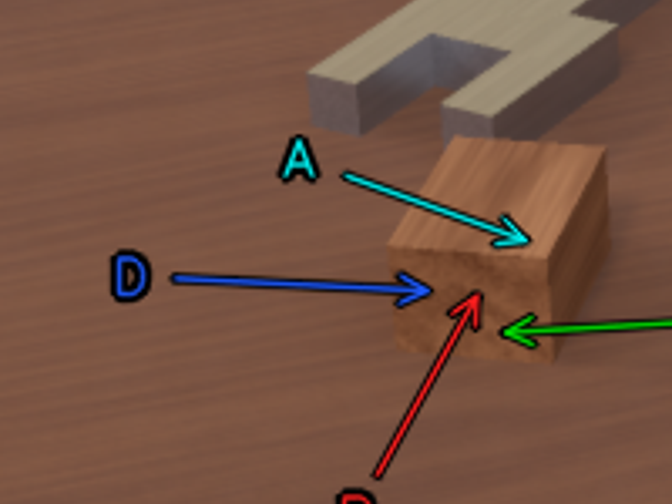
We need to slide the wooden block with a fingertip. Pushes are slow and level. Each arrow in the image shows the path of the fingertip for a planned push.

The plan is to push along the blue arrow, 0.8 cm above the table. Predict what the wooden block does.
It slides, and turns counterclockwise by about 30° (seen from above).
